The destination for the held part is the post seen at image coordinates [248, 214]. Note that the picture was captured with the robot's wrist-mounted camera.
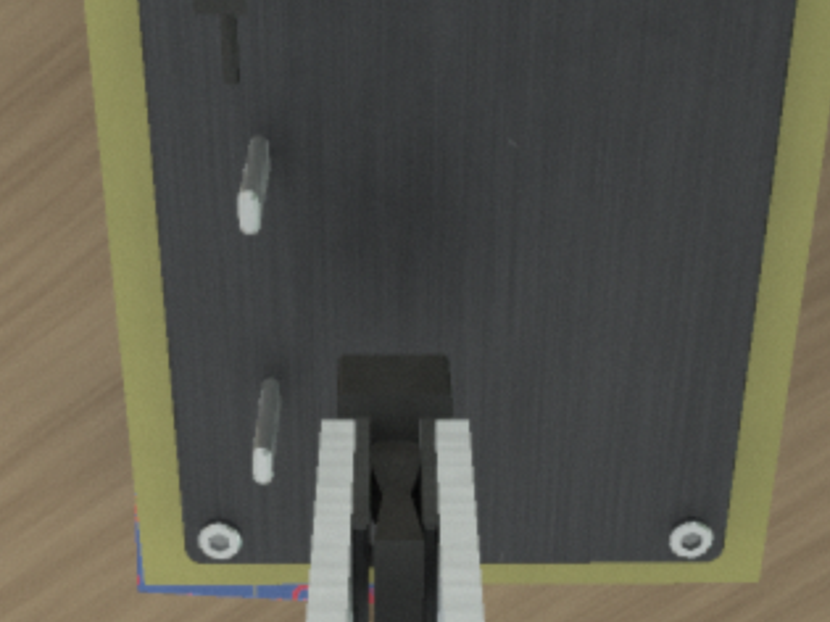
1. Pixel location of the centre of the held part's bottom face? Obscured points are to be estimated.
(393, 413)
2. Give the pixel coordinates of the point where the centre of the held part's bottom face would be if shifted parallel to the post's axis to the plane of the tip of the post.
(393, 397)
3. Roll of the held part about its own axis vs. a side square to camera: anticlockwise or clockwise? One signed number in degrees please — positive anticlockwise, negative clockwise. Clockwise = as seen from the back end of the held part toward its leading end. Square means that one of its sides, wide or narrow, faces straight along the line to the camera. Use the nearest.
-2
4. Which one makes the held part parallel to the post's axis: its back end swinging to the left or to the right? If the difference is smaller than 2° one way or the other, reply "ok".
ok
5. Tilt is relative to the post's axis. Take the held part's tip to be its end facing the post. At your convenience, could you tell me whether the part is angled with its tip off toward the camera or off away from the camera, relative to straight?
Away
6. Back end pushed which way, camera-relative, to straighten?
Away from the camera.
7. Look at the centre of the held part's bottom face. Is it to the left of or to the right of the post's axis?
Right
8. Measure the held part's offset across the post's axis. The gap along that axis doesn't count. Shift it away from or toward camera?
Toward
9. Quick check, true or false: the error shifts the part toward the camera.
False
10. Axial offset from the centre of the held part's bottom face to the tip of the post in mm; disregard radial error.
4.1 mm
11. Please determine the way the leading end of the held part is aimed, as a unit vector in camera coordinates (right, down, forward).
[-0.01, -0.51, 0.86]
